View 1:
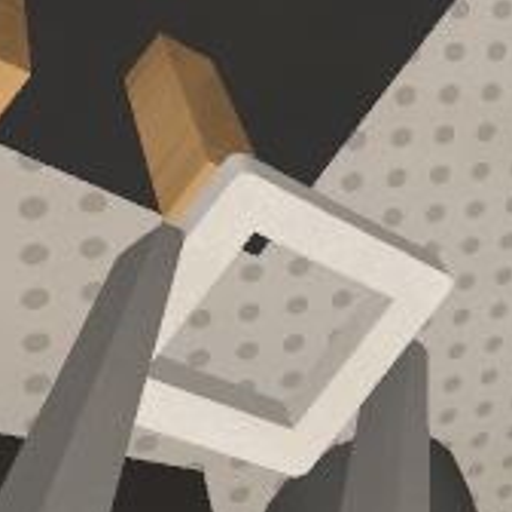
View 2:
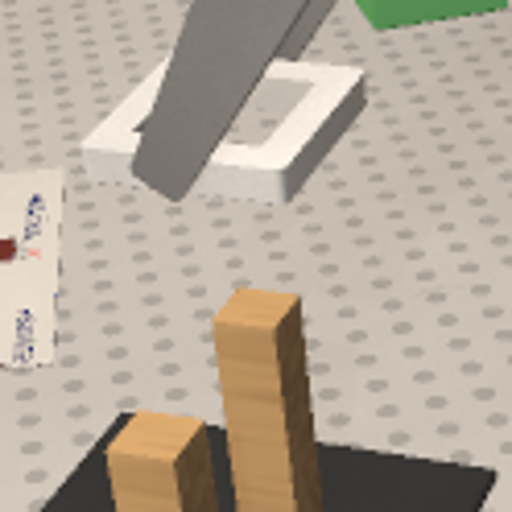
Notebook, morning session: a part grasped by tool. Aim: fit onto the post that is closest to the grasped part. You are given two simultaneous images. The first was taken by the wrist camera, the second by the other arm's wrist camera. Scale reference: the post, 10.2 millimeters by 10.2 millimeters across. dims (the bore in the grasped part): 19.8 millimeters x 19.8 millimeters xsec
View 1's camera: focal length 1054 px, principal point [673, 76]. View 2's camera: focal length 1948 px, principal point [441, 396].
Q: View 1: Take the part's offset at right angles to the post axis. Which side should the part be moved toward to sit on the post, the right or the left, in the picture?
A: left
